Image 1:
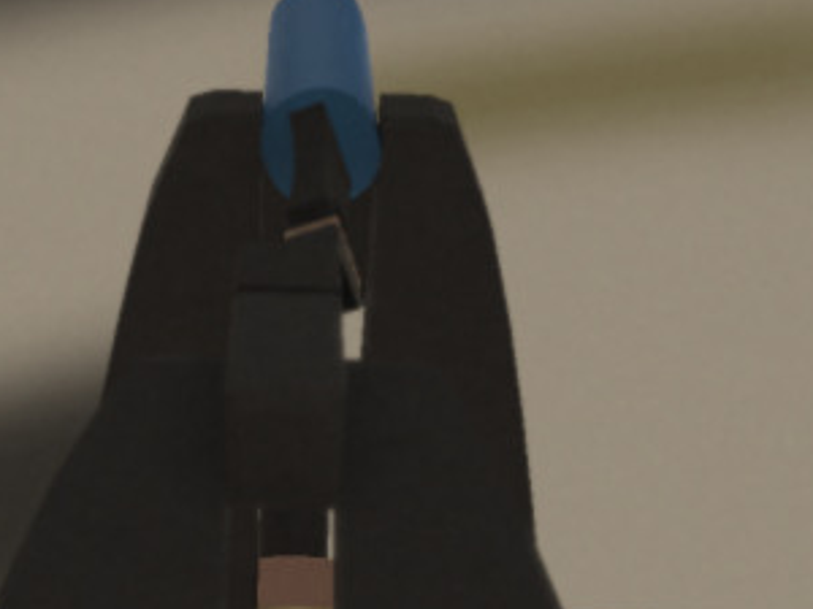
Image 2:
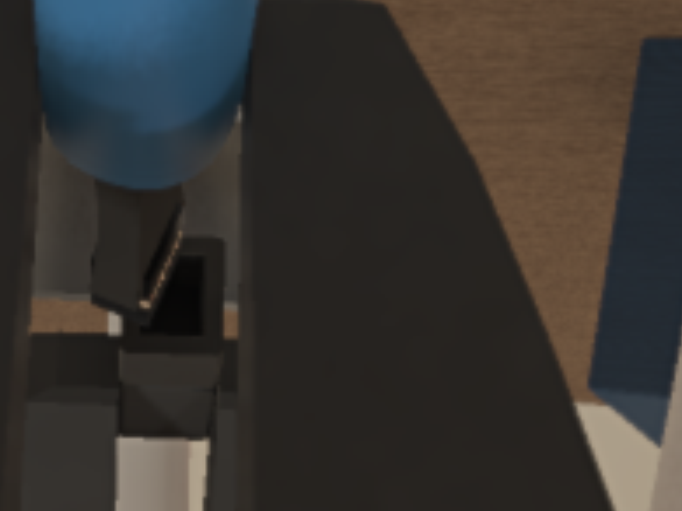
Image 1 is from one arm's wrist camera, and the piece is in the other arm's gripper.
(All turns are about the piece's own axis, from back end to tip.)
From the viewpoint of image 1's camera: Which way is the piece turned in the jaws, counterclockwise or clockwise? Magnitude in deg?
Counterclockwise, 20.8 degrees
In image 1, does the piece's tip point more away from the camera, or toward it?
Toward
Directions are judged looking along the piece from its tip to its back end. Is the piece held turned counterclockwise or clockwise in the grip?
Counterclockwise
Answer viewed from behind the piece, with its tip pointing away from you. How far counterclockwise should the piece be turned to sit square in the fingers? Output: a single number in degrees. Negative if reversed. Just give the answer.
20.8
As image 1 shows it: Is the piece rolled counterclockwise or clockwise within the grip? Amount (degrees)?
Counterclockwise, 20.8 degrees
